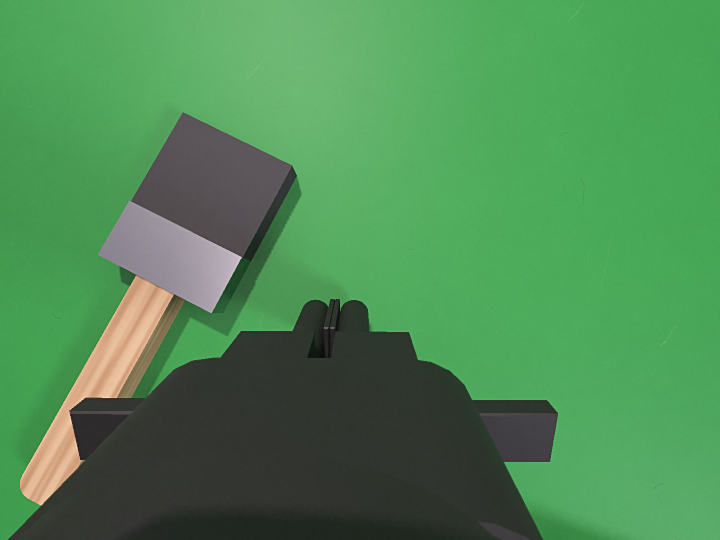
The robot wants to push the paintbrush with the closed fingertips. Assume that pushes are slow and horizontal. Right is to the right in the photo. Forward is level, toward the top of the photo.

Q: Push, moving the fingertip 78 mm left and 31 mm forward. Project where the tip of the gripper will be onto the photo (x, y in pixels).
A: (159, 246)

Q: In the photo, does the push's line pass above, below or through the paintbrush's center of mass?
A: Above it

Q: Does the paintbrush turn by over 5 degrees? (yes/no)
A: yes
